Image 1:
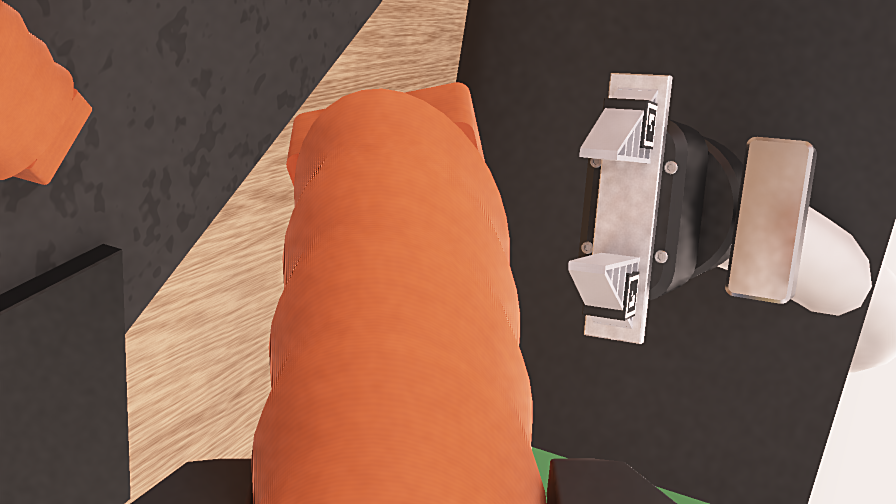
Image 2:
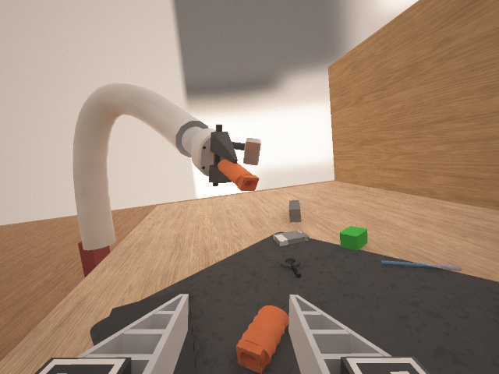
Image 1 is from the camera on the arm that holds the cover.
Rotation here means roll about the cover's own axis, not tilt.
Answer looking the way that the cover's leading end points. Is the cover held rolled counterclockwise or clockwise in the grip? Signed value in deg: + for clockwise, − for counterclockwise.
-12

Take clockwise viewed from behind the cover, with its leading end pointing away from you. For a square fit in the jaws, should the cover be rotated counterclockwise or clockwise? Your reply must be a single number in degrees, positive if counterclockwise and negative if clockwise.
-12

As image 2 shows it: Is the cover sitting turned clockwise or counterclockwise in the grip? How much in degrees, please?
clockwise, 12 degrees

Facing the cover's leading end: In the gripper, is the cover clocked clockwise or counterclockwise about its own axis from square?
clockwise
